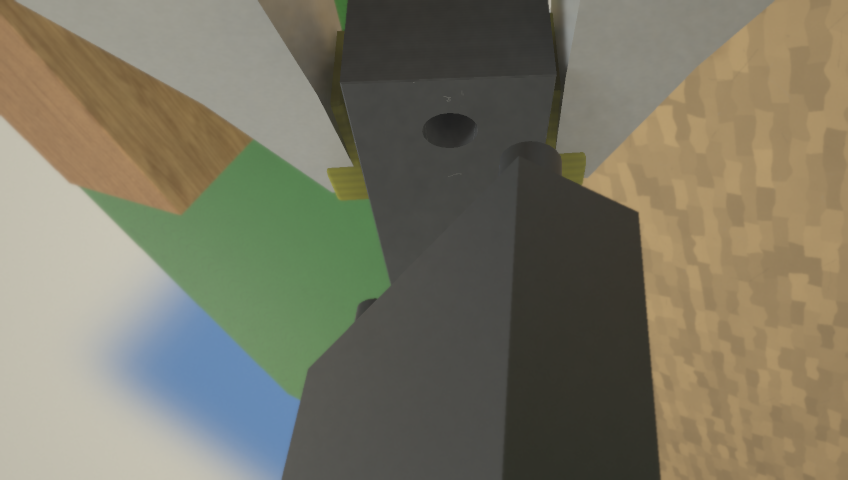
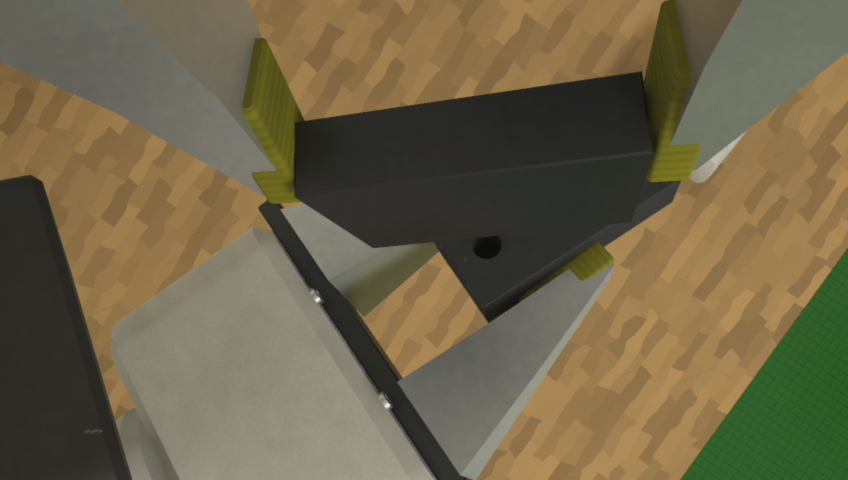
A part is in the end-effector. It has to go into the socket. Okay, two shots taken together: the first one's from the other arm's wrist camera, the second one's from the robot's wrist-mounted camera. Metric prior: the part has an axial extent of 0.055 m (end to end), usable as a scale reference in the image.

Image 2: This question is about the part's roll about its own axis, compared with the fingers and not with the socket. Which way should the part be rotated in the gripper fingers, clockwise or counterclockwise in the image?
Clockwise
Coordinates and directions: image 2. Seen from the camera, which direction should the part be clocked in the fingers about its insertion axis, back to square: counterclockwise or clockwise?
clockwise
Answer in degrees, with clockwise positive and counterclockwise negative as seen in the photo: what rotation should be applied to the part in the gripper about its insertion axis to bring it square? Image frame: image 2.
+2°
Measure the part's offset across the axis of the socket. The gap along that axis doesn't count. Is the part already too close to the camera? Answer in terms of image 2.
Yes
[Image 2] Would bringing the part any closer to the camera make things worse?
Yes
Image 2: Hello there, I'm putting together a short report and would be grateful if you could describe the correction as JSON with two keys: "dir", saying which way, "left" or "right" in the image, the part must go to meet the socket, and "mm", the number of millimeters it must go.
{"dir": "right", "mm": 13.4}
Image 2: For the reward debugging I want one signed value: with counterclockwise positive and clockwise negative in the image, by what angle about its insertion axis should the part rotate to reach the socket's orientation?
30°
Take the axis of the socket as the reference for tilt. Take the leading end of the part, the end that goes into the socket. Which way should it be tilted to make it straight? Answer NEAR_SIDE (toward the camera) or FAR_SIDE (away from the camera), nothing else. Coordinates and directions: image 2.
NEAR_SIDE
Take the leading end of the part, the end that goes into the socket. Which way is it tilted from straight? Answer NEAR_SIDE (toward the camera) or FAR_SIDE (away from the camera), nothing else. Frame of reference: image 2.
FAR_SIDE
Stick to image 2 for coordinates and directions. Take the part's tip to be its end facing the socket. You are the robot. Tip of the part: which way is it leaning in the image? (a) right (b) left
a
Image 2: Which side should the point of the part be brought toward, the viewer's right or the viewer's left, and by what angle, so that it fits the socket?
The viewer's left, 3°
